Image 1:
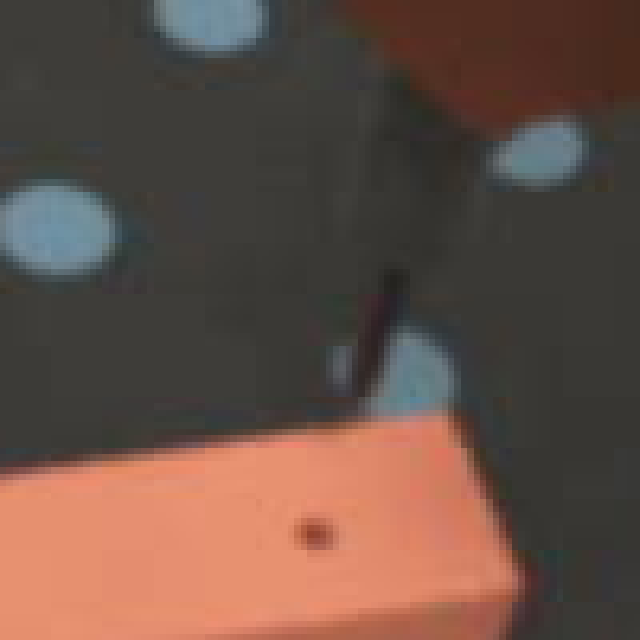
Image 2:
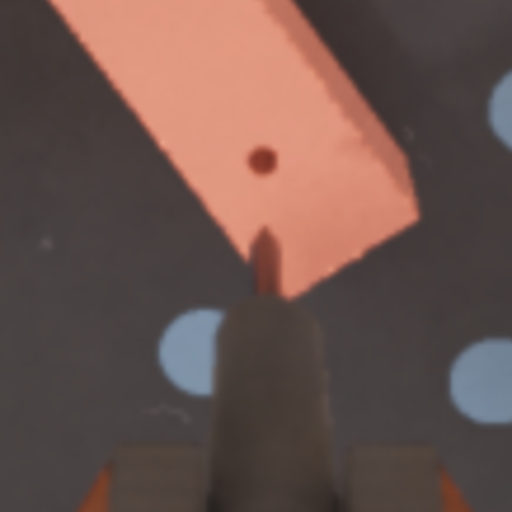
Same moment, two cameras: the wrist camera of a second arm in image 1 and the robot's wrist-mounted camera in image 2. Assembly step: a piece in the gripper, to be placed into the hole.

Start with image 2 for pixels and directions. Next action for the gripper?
It's lined up and straight, so slide it straight in.
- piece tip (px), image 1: (350, 417)
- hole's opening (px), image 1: (316, 532)
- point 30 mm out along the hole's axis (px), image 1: (386, 293)
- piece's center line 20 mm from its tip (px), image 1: (399, 242)
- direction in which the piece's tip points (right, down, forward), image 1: [-0.07, 0.57, 0.82]
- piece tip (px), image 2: (264, 226)
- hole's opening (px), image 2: (262, 161)
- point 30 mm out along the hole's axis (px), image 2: (266, 300)
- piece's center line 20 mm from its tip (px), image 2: (267, 330)
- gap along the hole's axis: 15.4 mm
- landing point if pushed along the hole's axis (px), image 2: (262, 161)
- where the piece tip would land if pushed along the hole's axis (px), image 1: (316, 532)
